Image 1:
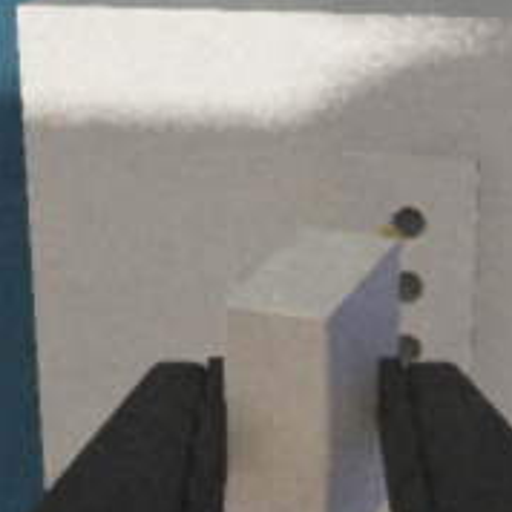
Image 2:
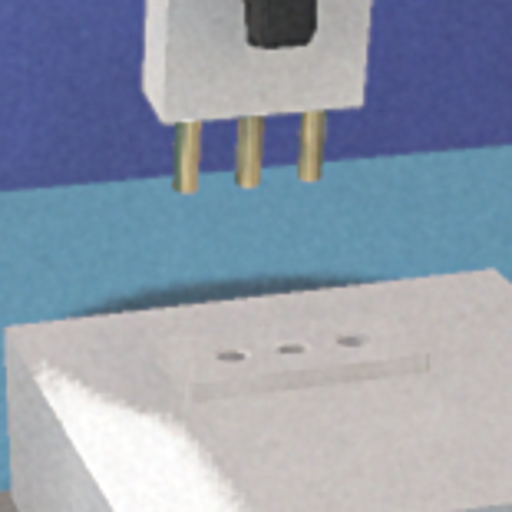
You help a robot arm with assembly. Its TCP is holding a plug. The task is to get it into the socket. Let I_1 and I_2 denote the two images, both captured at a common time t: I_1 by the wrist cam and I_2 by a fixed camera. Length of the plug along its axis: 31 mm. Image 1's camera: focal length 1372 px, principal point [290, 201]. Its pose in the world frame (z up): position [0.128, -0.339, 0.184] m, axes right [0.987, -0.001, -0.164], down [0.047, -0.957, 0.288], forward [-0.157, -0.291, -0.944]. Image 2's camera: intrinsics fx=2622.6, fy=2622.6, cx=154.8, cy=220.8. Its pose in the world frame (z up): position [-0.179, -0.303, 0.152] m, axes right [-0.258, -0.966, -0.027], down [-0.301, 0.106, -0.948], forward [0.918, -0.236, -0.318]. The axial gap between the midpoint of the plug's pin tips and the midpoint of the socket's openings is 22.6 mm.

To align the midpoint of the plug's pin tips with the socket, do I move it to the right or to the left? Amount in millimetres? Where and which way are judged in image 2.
right, 5.3 mm

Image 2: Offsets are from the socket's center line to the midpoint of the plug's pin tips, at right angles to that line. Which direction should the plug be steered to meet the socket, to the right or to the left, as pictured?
It should be steered to the right.

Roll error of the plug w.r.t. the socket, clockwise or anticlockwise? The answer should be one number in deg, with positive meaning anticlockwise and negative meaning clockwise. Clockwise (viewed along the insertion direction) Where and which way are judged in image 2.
0

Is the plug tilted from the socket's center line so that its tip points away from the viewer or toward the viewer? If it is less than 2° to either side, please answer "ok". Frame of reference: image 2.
away

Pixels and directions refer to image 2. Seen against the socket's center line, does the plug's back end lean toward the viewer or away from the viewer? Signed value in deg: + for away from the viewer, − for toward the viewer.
-11

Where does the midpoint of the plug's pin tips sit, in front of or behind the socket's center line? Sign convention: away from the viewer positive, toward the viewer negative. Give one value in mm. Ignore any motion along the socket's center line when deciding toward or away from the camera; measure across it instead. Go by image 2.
-1.9

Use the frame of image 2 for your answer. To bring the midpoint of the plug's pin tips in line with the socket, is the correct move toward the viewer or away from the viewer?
away

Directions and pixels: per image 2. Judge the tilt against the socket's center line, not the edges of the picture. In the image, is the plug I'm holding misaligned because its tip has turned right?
No
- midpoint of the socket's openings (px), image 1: [406, 288]
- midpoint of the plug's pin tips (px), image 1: [387, 314]
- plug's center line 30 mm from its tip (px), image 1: [281, 445]
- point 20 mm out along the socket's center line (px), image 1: [390, 355]
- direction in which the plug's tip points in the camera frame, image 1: [0.35, -0.29, 0.89]
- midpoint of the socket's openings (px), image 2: [291, 346]
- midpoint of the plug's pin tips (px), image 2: [247, 181]
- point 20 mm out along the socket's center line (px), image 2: [290, 196]
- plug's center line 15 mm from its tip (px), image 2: [254, 72]
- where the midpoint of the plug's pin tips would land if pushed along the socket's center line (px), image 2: [250, 352]
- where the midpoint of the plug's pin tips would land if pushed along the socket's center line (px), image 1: [405, 243]

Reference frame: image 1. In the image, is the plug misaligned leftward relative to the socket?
Yes

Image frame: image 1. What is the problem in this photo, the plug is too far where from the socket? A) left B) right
A
